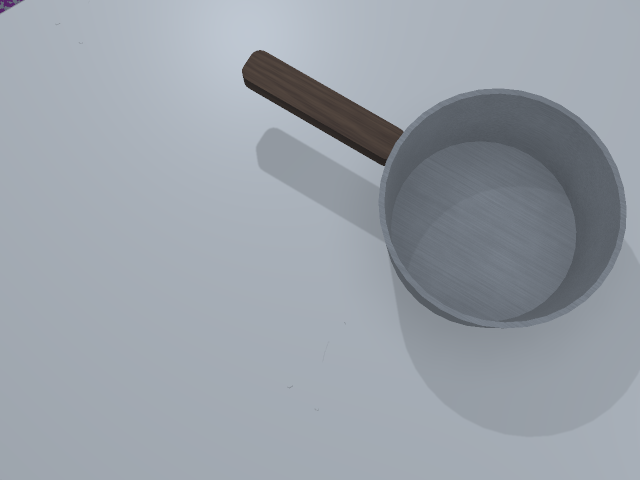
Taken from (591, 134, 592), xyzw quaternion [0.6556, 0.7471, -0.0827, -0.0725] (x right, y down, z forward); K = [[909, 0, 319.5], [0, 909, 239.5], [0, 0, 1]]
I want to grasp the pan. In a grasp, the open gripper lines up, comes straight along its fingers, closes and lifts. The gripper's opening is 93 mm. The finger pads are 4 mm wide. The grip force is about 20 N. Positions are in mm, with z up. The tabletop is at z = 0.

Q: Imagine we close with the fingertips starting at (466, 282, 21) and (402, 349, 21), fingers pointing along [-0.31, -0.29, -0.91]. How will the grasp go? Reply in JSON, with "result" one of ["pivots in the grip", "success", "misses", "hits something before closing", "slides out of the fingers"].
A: {"result": "hits something before closing"}
